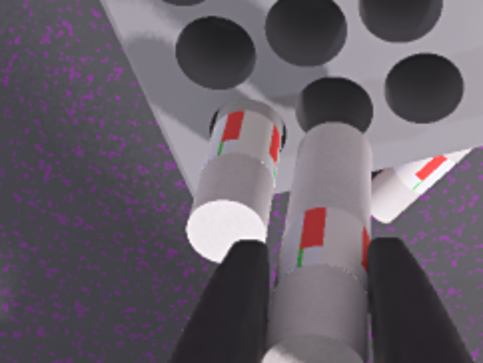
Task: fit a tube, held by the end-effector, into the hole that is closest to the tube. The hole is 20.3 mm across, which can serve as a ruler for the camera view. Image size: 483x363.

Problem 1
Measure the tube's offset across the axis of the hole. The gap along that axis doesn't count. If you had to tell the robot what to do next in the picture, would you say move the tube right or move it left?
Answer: I'd say move it left.

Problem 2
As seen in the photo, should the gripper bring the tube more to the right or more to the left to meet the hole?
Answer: It should bring it more to the left.

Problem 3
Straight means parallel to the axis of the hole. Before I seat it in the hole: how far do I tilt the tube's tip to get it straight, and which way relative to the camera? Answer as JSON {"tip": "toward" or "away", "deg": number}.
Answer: {"tip": "toward", "deg": 4}

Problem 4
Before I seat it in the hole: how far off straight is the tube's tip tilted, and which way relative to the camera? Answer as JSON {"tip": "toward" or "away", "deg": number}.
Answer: {"tip": "away", "deg": 4}
